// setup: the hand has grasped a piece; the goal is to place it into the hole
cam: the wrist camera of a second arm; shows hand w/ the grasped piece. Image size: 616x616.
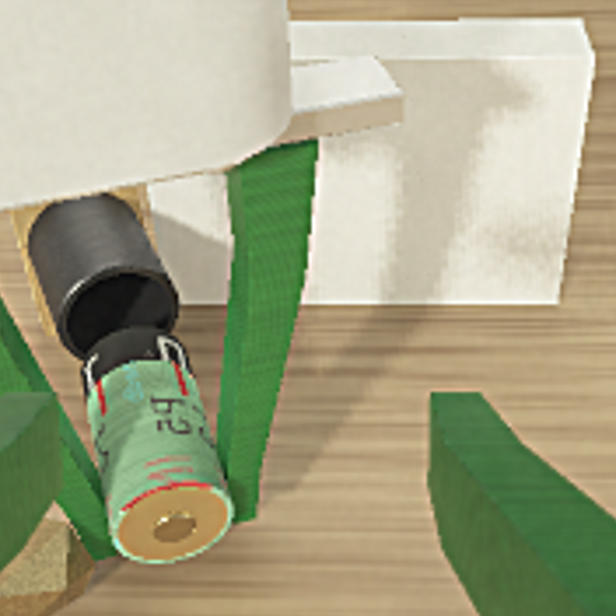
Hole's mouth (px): (120, 317)
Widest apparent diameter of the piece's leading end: 107 px
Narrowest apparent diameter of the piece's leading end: 76 px
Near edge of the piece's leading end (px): (118, 329)
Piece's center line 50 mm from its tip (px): (173, 525)
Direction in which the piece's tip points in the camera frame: [-0.30, -0.64, 0.71]
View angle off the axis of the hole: 39.8°
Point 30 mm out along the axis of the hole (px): (155, 395)
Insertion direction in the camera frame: [-0.41, -0.59, 0.70]
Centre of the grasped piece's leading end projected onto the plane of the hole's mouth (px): (123, 341)
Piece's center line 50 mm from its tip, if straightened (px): (200, 512)

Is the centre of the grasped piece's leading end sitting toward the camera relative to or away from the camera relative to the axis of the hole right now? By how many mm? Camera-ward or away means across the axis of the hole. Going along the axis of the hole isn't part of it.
Away, 7.7 mm

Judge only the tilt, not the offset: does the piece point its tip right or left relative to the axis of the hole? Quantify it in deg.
Right, 6.9°

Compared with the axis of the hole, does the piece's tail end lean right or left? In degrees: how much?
Left, 6.9°
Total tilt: 6.9°
